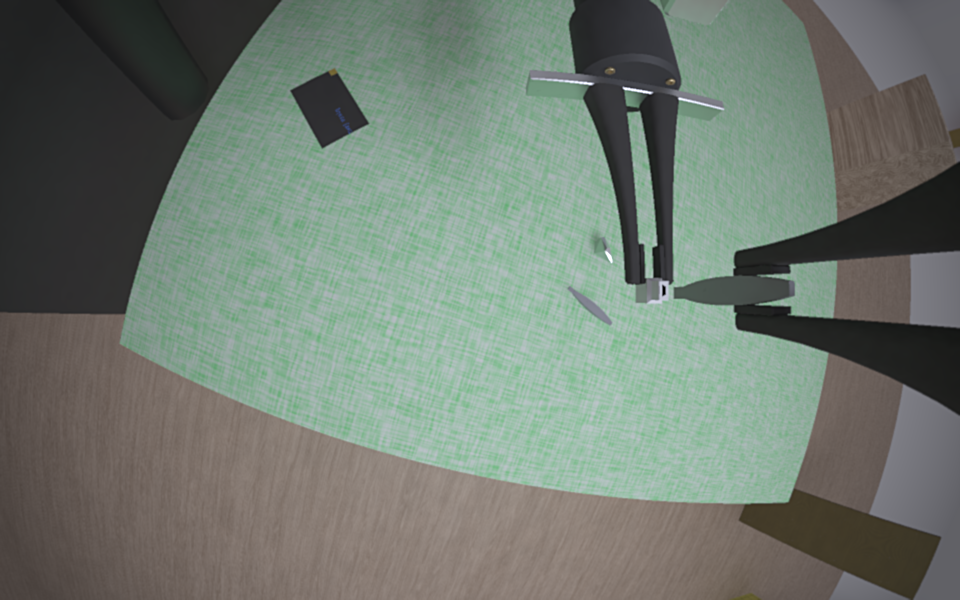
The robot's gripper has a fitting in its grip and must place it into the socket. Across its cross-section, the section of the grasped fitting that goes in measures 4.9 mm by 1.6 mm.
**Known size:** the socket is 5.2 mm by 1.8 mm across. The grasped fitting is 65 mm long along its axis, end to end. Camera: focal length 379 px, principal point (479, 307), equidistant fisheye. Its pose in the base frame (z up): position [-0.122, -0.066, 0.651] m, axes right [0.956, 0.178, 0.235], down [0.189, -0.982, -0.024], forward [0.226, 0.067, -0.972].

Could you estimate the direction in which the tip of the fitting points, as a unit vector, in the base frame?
[0.18, 0.07, -0.98]

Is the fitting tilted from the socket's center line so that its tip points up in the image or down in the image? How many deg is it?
0.9° down

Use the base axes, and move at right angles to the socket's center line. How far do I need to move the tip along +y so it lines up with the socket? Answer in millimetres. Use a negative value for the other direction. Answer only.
1.3

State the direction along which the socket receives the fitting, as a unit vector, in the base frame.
[0.21, 0.09, -0.97]

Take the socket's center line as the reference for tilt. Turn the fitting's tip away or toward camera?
away

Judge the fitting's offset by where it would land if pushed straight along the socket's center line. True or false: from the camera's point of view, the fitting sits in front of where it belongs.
True

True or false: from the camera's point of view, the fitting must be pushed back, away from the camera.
True
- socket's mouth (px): (663, 290)
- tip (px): (675, 293)
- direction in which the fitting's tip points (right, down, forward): [-0.04, -0.01, 1.00]
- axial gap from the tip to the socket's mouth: 11.9 mm
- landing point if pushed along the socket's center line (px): (661, 293)
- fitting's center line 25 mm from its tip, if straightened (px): (709, 292)
